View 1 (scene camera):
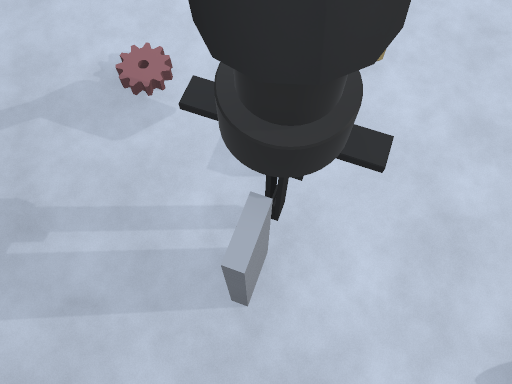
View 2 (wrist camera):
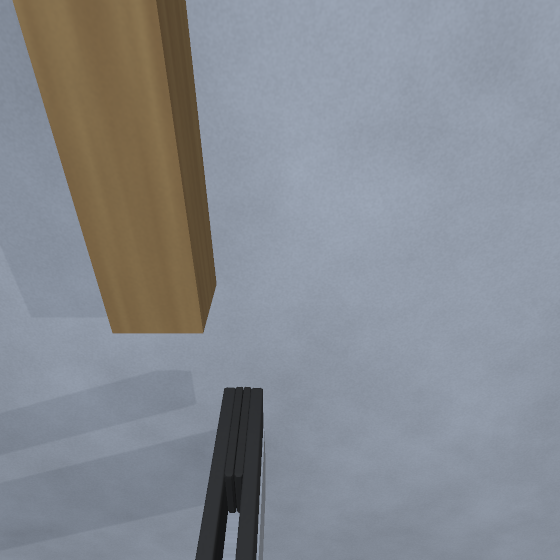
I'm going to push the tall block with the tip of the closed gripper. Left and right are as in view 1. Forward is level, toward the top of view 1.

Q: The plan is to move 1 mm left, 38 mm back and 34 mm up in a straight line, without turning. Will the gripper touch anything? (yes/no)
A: yes
